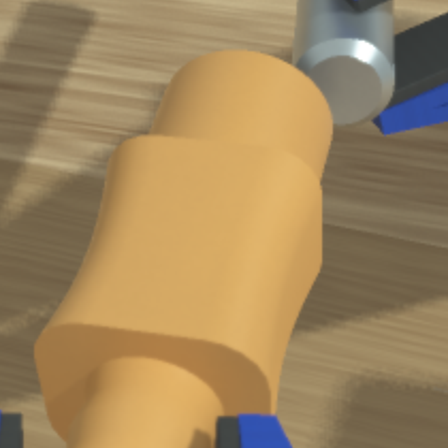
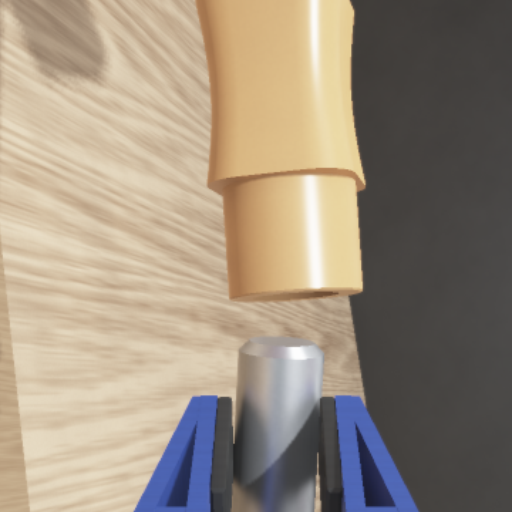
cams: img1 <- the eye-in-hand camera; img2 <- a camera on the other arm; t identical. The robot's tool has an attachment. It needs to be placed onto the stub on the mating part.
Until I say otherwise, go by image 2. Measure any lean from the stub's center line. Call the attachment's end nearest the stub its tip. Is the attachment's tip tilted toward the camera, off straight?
Yes.
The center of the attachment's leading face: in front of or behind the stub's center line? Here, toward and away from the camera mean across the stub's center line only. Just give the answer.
behind
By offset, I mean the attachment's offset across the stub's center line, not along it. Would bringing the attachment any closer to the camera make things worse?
No
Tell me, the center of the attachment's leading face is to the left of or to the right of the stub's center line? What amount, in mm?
1.8 mm right
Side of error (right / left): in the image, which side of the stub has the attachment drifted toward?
Right
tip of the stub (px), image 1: [341, 90]
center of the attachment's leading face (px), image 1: [247, 118]
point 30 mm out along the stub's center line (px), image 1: [337, 222]
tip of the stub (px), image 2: [282, 341]
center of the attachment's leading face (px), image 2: [295, 296]
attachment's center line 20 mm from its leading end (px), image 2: [288, 178]
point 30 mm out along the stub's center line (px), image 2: [292, 148]
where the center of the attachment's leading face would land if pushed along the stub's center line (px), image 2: [293, 331]
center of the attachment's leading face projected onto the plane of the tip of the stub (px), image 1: [250, 94]
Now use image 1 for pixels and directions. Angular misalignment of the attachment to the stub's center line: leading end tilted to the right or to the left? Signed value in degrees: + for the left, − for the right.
-8.1
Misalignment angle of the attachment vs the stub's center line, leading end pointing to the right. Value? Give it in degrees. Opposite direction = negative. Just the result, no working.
8.1
